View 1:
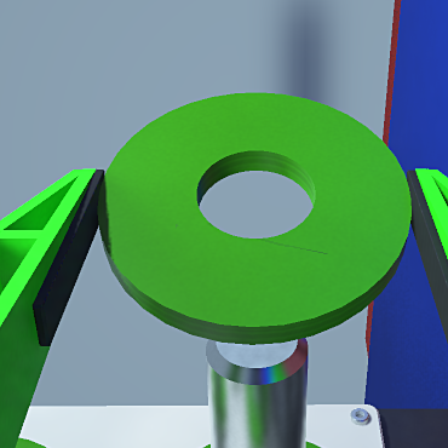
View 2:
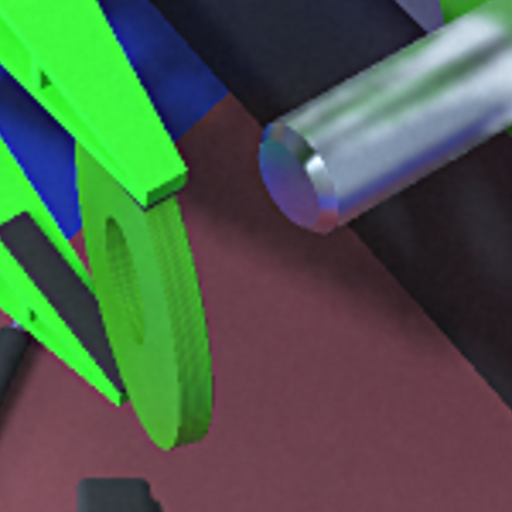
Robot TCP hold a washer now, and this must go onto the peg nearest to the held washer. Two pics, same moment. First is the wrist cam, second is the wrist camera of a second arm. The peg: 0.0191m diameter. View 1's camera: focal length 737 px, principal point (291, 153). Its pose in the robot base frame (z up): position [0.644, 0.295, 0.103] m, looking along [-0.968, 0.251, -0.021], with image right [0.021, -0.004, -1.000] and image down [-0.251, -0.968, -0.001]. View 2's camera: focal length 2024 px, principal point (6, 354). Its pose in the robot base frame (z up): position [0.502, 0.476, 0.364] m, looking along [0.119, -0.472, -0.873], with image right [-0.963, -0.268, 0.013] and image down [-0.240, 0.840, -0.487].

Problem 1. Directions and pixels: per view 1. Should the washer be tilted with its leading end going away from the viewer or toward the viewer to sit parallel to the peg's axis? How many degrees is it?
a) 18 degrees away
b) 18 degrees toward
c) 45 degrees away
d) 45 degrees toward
b
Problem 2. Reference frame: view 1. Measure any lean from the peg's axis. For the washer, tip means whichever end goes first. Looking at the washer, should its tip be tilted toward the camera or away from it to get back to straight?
toward
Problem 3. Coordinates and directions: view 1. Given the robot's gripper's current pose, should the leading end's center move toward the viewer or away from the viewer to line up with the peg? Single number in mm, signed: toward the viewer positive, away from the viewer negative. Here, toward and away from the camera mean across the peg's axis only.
2
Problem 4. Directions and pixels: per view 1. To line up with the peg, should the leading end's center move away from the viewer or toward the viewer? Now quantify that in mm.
2 mm toward
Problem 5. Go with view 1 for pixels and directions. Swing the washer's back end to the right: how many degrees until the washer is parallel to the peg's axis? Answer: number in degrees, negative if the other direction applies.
0
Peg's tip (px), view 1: (257, 339)
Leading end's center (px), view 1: (256, 212)
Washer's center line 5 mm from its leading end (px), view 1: (256, 192)
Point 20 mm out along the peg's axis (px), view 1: (255, 248)
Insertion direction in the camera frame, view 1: [-0.01, 0.90, 0.44]
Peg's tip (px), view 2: (288, 184)
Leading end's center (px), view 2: (157, 273)
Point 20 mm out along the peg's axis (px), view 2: (183, 244)
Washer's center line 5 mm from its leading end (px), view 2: (125, 281)
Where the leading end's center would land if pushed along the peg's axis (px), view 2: (296, 193)
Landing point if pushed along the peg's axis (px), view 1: (257, 332)
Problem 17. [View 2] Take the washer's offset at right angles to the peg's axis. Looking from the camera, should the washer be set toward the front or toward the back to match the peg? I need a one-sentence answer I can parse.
It should be set toward the back.
